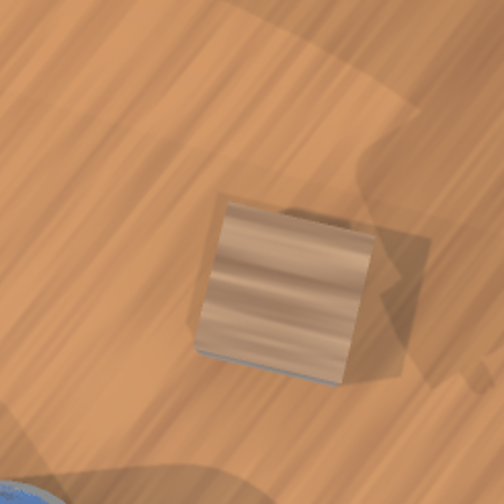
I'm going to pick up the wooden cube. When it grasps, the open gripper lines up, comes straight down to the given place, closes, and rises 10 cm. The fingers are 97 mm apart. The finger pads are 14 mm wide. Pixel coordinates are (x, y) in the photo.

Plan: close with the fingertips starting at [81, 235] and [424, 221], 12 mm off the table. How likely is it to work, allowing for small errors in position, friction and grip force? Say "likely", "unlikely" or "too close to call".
too close to call
